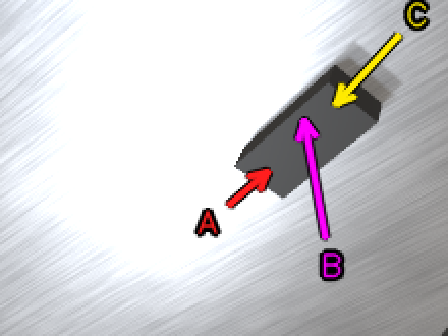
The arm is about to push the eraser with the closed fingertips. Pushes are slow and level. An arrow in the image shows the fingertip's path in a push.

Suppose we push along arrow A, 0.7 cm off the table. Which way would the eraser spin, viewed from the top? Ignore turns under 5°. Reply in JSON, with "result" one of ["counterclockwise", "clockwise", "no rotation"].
{"result": "no rotation"}
